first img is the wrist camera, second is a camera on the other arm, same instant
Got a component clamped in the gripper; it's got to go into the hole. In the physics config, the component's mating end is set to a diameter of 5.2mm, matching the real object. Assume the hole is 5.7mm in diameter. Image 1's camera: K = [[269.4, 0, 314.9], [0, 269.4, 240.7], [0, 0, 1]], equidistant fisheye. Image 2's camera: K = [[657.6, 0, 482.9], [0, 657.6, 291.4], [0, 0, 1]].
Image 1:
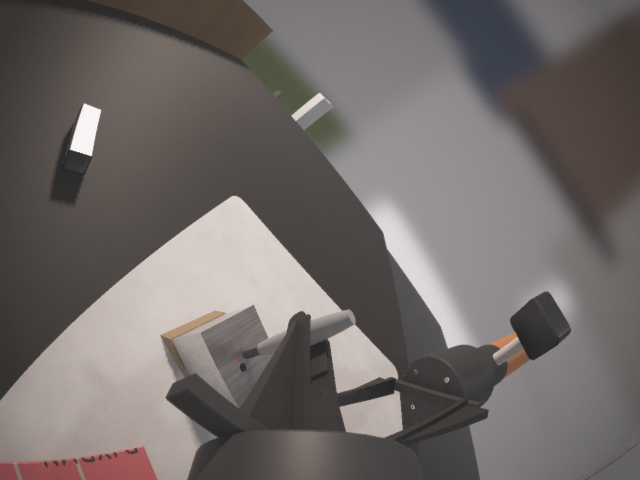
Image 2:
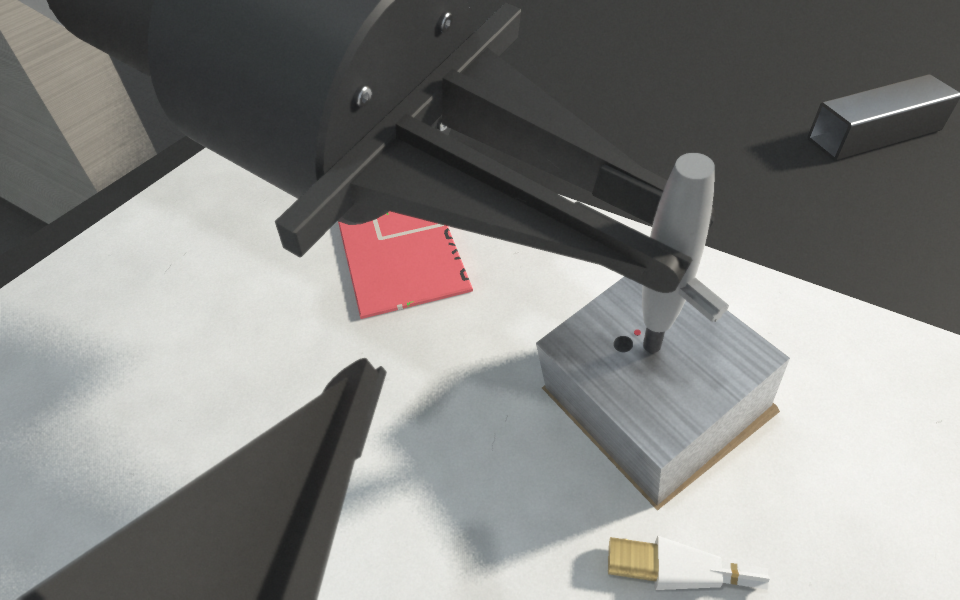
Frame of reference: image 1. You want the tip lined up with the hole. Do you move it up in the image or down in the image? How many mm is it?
7.2 mm down
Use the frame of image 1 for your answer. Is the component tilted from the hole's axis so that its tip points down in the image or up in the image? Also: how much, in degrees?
5° down
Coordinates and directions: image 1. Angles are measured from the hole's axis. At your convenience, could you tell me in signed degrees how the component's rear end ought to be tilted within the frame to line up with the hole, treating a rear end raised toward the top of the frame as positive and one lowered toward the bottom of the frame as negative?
-5°
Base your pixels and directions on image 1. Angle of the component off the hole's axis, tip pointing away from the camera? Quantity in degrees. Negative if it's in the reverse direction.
-2
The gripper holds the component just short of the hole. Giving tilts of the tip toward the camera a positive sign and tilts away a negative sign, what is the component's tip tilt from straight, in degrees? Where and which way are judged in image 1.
+2°
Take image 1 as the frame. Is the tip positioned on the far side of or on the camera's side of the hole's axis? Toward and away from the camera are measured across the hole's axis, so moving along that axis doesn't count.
Far side
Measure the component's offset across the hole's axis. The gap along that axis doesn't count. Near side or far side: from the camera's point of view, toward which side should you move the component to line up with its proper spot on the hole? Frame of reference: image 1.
Near side
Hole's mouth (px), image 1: (243, 367)
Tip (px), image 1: (245, 355)
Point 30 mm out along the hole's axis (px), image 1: (283, 361)
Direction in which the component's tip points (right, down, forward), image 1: [-0.84, 0.45, 0.31]
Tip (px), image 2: (651, 345)
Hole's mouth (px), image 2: (623, 344)
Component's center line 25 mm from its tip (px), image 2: (663, 295)
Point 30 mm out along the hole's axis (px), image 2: (622, 284)
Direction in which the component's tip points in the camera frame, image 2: [0.08, 0.58, 0.81]
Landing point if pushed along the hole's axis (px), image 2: (651, 346)
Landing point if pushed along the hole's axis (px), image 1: (245, 355)
